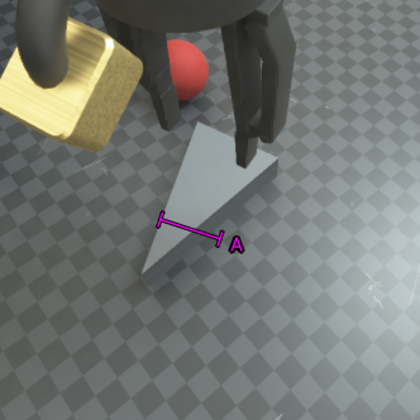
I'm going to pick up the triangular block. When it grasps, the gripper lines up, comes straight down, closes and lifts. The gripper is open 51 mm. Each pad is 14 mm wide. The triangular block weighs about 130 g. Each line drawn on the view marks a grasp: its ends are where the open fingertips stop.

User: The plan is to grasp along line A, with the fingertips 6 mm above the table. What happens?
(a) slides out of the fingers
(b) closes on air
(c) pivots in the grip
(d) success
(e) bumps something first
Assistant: d
